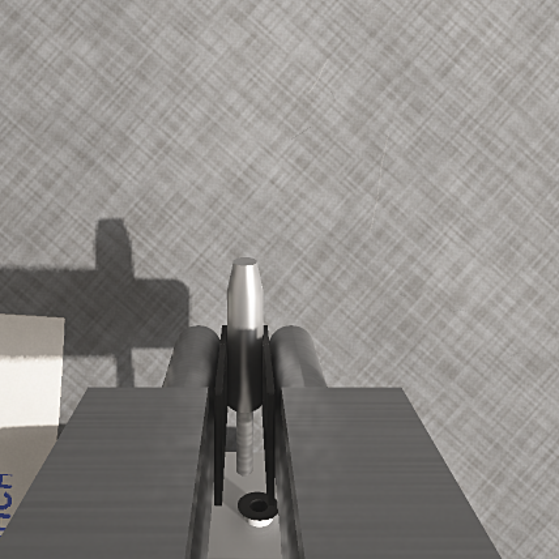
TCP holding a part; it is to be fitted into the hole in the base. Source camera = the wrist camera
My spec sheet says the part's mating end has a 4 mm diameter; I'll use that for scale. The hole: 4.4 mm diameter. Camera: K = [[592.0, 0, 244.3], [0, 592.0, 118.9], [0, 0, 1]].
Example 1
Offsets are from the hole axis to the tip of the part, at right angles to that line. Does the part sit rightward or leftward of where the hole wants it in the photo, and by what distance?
Leftward, 3.6 mm

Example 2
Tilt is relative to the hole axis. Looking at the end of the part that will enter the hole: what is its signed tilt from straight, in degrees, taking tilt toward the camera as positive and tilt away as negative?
-6°
